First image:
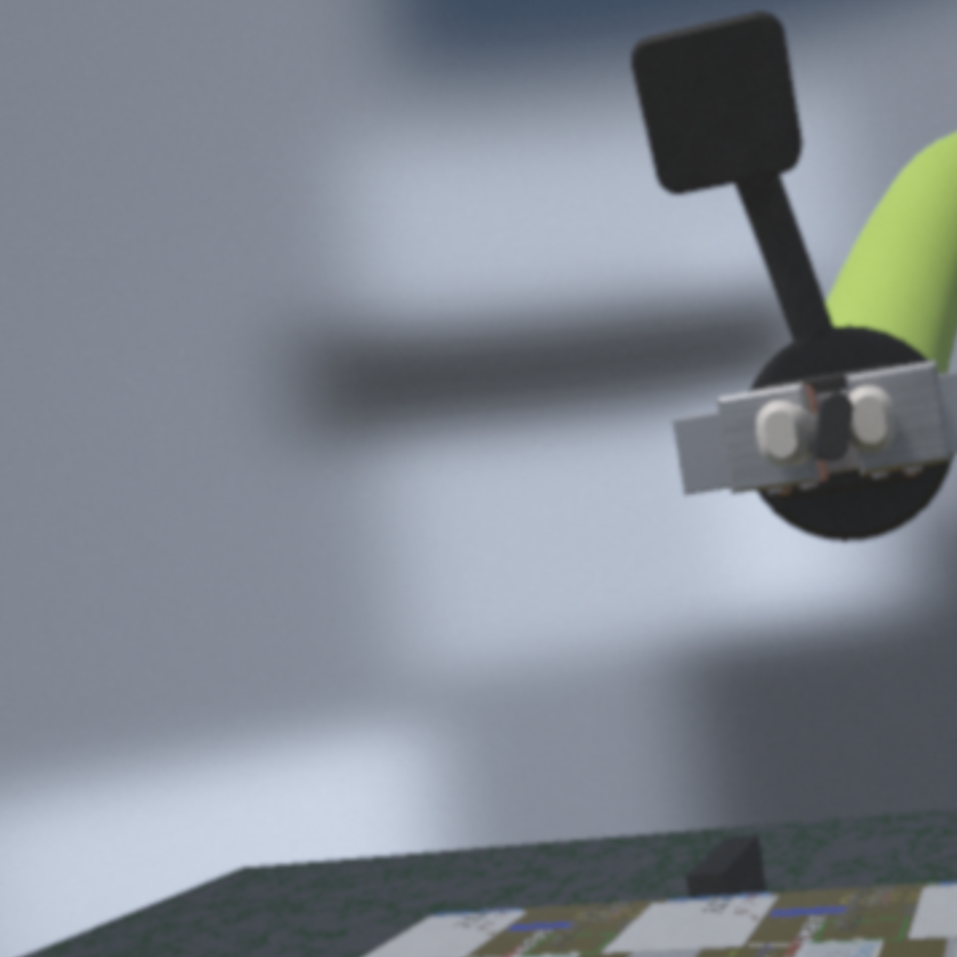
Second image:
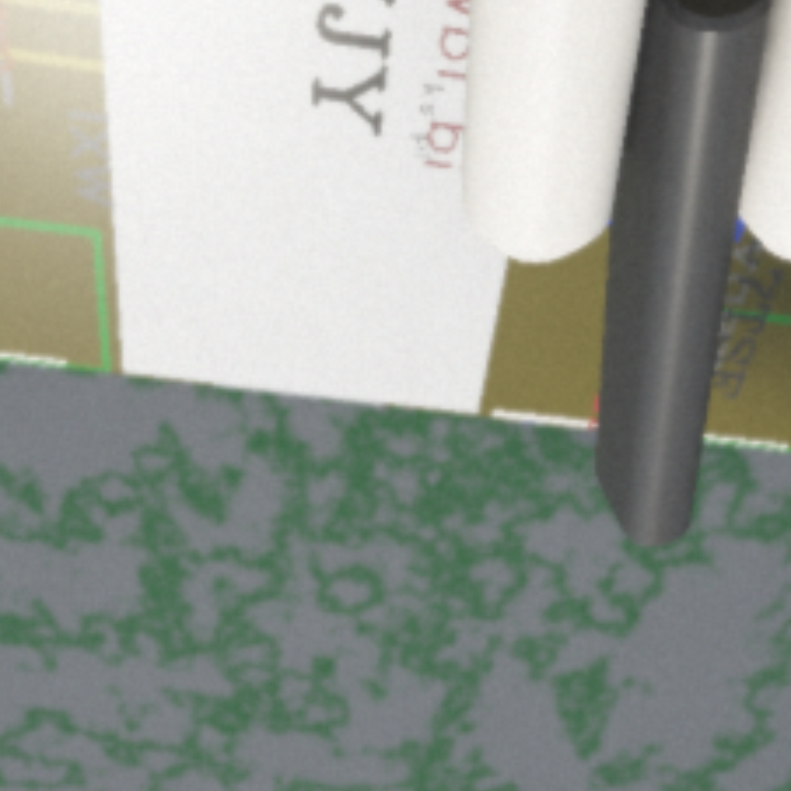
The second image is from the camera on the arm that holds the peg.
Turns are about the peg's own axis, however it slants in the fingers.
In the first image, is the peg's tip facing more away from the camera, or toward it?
toward
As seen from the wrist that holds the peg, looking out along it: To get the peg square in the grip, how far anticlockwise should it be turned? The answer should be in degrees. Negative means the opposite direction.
-16
